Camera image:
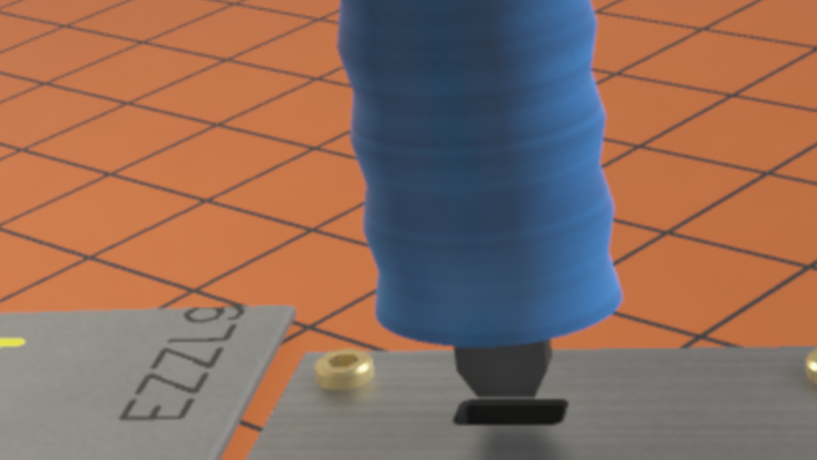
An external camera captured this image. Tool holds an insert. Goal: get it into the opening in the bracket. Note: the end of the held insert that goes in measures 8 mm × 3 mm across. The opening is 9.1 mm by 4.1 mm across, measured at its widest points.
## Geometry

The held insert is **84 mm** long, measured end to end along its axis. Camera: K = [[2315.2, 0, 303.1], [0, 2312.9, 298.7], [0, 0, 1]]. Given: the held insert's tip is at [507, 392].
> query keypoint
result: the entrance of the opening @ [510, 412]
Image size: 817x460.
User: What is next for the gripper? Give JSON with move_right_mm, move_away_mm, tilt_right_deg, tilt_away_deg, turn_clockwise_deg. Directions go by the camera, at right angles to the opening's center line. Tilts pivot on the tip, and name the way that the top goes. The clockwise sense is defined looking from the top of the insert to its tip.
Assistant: {"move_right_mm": 0.0, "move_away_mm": 0.1, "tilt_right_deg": 0, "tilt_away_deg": 0, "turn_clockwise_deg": 0}
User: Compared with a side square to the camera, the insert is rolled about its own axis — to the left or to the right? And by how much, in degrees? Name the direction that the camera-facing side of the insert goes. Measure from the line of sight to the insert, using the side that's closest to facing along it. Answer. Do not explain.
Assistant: Left, 13°
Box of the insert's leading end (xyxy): [477, 387, 538, 397]
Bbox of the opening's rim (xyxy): [455, 400, 565, 423]
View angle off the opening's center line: 62°
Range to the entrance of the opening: 20.4 cm
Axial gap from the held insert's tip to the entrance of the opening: 2.0 mm
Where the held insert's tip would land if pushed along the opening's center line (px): [510, 412]
